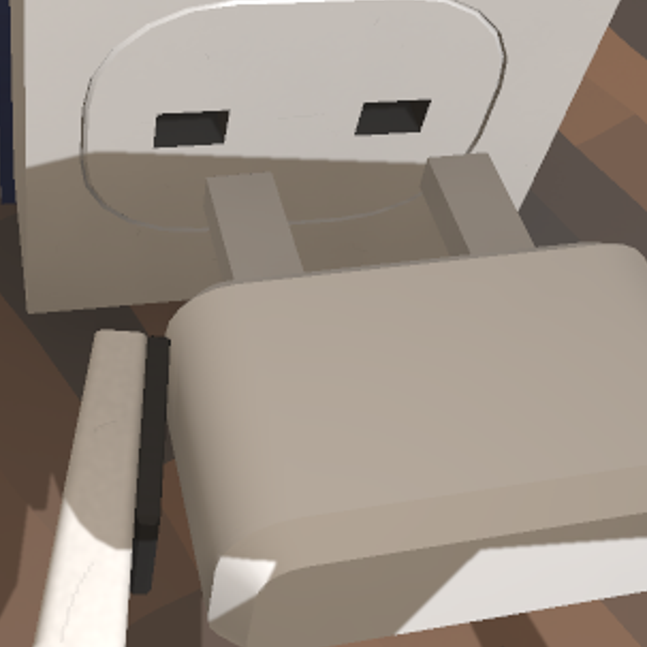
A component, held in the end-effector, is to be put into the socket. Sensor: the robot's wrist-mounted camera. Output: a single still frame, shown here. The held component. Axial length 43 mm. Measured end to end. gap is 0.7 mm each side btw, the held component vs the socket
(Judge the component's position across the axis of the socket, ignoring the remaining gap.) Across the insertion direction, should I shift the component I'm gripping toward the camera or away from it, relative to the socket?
I should shift it away from the camera.
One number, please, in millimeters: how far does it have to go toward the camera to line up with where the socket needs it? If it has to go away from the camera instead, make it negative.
-3.7 mm
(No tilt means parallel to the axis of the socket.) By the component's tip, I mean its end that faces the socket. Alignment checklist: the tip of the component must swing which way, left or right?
right
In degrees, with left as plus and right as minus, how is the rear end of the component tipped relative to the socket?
-3°
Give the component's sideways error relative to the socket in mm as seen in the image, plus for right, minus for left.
+3.6 mm
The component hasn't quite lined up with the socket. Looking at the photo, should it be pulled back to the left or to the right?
It should be pulled back to the left.
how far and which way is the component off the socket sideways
3.6 mm right
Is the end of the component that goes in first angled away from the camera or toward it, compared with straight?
away
